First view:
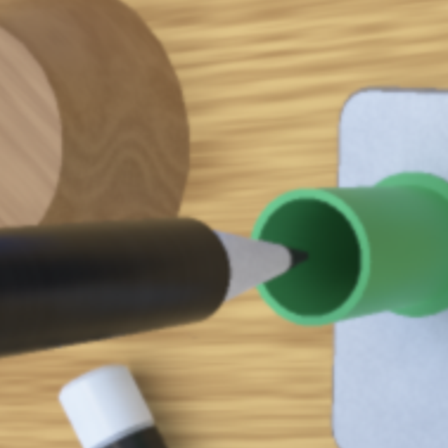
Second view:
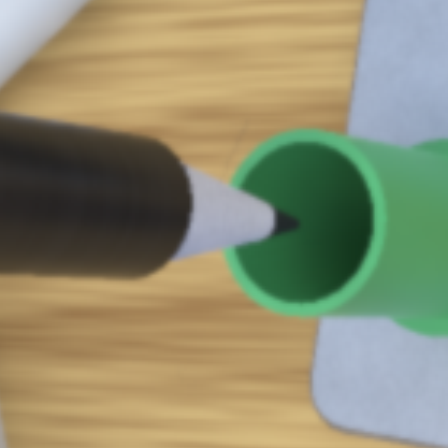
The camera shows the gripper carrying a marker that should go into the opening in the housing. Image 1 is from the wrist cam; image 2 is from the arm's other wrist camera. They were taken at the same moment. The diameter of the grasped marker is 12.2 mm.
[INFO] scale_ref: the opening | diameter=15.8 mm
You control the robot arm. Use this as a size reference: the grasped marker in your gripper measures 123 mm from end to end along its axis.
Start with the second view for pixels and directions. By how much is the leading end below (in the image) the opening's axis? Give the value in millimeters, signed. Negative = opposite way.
0.3
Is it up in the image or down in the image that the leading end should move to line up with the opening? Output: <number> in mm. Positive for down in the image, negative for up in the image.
-0.3
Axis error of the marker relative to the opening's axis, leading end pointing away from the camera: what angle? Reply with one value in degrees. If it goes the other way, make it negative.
0
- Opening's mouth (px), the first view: (308, 257)
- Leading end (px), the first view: (304, 256)
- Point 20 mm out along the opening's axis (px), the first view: (225, 267)
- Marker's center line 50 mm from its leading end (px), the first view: (53, 286)
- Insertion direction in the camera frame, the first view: [0.36, -0.13, 0.92]
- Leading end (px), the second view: (294, 224)
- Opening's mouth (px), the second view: (301, 222)
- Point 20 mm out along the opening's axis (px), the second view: (188, 209)
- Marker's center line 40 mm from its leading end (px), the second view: (36, 197)
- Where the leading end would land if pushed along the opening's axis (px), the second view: (300, 225)
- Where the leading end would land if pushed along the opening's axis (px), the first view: (309, 255)
